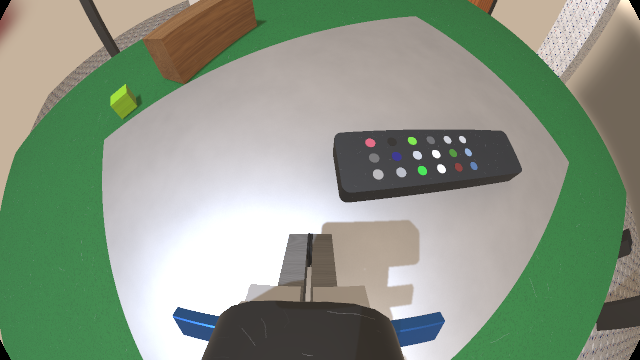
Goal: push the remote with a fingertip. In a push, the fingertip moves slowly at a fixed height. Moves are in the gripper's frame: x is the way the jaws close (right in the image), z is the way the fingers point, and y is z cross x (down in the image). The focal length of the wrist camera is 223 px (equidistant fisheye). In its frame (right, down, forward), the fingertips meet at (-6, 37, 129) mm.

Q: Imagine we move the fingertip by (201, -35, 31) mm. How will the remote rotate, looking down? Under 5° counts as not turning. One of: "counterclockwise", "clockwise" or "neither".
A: neither

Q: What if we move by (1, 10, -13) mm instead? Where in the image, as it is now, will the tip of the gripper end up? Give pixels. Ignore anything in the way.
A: (311, 270)
